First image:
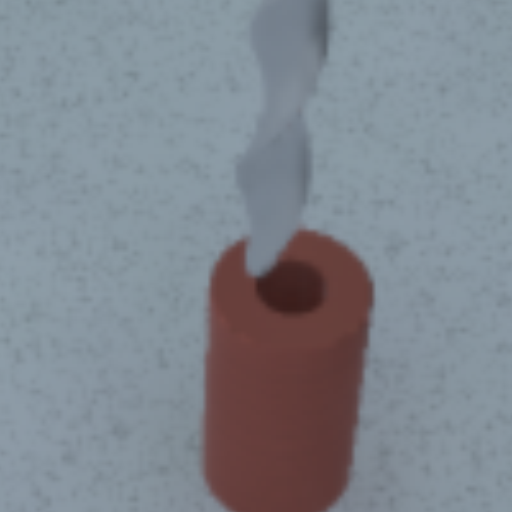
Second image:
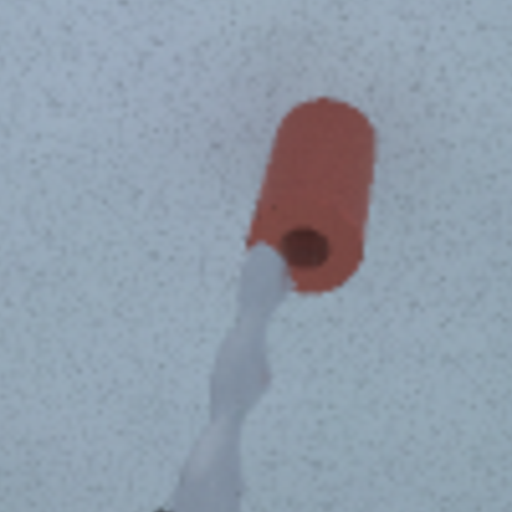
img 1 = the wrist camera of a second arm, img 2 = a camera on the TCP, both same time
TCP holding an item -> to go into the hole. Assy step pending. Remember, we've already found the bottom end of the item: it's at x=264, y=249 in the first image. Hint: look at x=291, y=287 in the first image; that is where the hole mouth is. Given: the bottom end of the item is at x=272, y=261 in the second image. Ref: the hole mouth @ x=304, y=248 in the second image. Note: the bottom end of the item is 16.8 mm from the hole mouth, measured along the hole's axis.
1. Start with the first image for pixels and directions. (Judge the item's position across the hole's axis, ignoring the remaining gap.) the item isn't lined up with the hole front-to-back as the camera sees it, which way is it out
forward, toward the camera
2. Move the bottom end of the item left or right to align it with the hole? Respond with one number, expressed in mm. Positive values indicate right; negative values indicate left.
4
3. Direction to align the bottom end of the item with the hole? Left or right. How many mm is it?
Right, 4 mm
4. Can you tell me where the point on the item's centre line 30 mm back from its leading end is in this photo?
x=284, y=71
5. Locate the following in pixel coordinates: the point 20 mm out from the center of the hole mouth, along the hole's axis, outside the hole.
x=300, y=182
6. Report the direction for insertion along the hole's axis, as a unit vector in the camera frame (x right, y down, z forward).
[0.03, 0.66, 0.75]
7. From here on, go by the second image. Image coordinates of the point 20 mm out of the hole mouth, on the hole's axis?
x=290, y=315
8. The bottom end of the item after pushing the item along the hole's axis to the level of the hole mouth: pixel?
x=285, y=208
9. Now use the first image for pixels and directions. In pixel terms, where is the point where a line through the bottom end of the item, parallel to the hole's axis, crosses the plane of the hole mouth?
x=258, y=335
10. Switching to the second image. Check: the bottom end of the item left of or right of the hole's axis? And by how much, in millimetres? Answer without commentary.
Left, 5 mm
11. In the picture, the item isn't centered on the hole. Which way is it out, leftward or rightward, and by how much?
Leftward, 5 mm
